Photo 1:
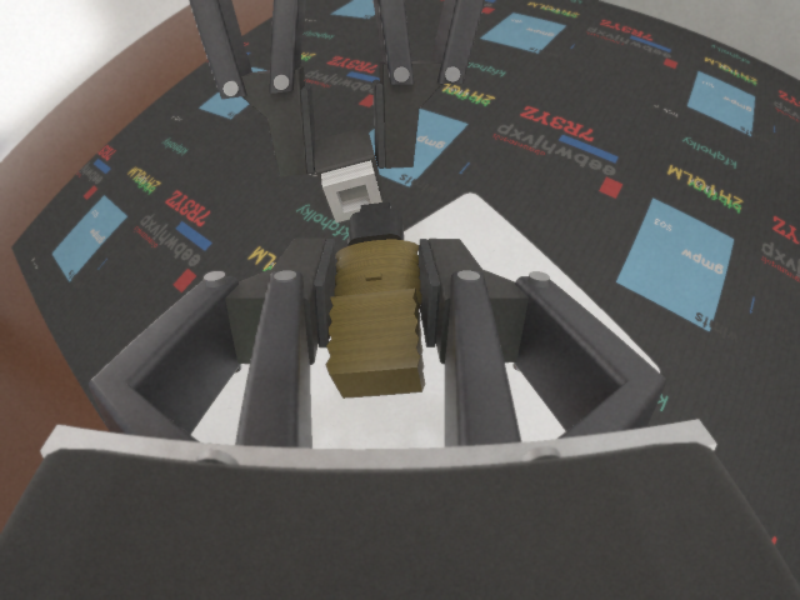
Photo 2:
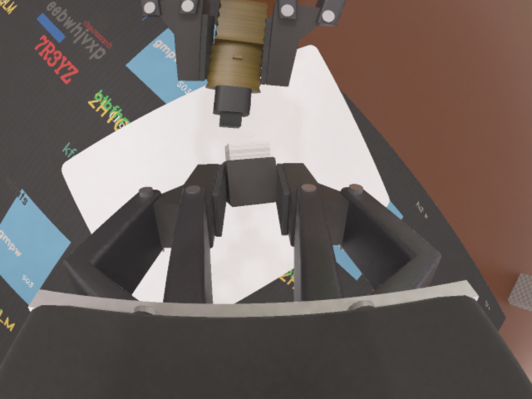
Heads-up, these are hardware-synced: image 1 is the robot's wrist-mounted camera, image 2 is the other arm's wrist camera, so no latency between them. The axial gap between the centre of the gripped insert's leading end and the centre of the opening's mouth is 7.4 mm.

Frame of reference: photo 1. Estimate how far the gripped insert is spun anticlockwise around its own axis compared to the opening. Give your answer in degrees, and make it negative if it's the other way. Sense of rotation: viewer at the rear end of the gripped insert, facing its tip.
-2
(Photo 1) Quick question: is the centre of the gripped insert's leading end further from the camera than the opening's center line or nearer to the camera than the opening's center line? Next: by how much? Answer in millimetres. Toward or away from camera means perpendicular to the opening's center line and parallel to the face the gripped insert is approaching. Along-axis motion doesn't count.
further, 0.9 mm
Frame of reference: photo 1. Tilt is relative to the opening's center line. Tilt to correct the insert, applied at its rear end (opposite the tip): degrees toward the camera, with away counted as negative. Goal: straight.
-2°
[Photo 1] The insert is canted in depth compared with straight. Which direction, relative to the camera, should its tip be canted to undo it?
Toward the camera
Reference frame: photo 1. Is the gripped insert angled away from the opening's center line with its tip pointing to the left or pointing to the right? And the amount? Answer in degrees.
right, 9°
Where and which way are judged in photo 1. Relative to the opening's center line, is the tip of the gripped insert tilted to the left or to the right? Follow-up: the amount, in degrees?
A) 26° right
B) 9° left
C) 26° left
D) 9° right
D
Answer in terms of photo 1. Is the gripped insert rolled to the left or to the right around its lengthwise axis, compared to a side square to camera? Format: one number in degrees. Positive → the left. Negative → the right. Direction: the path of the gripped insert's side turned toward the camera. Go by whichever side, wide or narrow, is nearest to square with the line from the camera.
10
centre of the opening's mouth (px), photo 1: [354, 199]
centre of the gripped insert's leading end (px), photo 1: [377, 213]
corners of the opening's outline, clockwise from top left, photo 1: [336, 192], [365, 184], [371, 205], [343, 213]
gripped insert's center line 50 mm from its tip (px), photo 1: [377, 363]
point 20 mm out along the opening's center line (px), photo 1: [362, 246]
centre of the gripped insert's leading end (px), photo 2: [229, 126]
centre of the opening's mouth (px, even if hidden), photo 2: [245, 143]
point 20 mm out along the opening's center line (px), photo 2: [242, 95]
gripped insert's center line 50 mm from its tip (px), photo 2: [241, 16]
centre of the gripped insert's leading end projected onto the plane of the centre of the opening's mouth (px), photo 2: [231, 144]
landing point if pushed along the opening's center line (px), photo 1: [373, 197]
